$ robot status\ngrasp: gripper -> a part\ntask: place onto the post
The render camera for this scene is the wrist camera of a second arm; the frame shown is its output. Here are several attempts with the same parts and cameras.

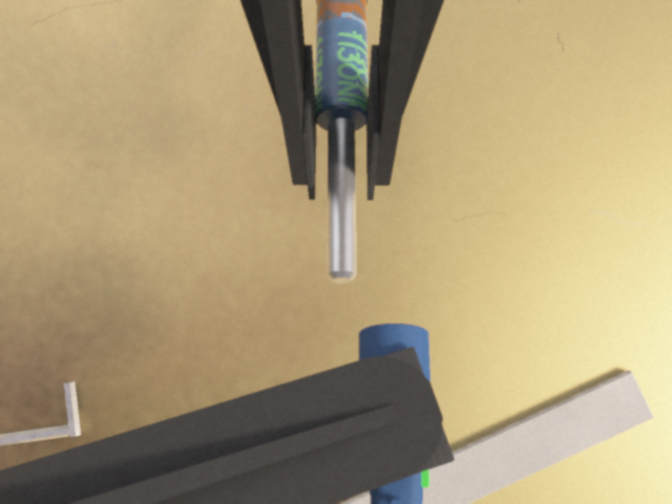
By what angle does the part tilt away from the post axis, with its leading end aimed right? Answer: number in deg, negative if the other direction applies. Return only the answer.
1
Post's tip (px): [341, 280]
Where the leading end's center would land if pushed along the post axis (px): [392, 280]
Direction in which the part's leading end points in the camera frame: [0.02, -0.92, 0.38]

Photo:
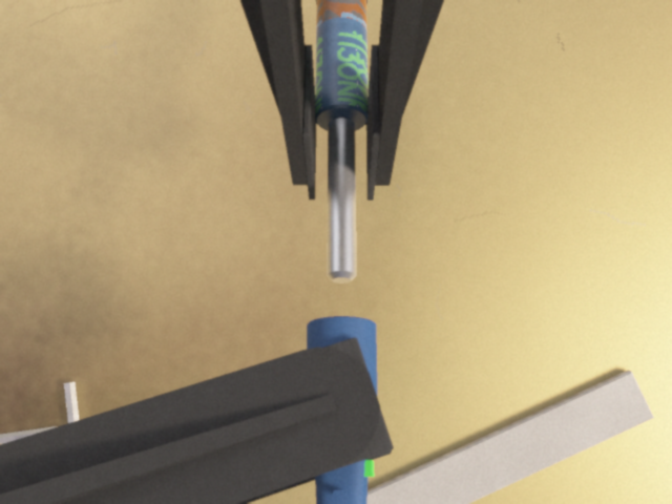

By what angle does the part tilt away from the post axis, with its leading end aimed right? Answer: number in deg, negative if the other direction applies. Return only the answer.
0
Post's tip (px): [341, 280]
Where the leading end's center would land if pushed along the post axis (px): [341, 280]
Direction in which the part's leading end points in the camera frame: [0.00, -0.94, 0.33]

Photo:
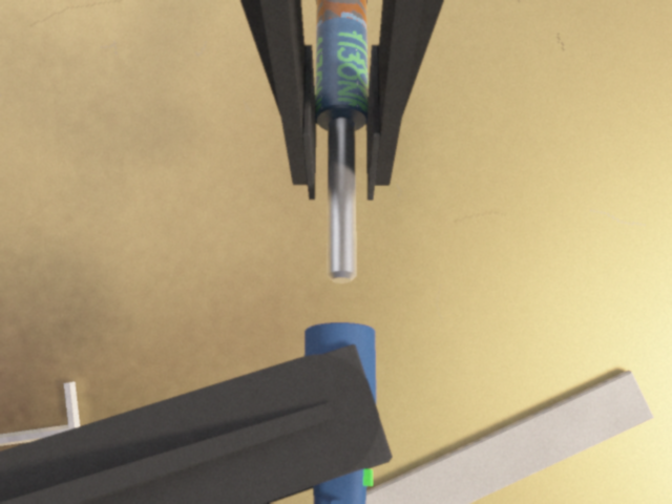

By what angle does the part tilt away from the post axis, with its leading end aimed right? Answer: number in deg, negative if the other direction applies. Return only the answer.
0
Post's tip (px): [341, 280]
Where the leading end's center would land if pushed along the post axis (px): [340, 278]
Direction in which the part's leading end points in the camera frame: [0.00, -0.94, 0.33]

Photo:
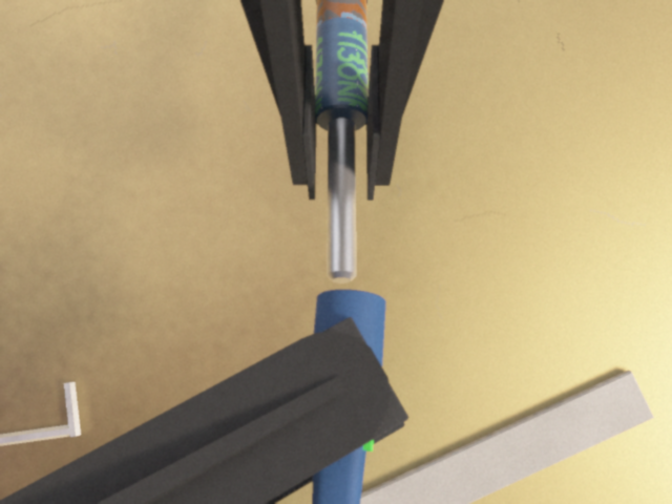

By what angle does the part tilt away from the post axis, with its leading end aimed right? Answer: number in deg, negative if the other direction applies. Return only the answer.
4
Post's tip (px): [341, 280]
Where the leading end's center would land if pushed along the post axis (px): [351, 278]
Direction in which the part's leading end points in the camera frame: [0.08, -0.94, 0.33]
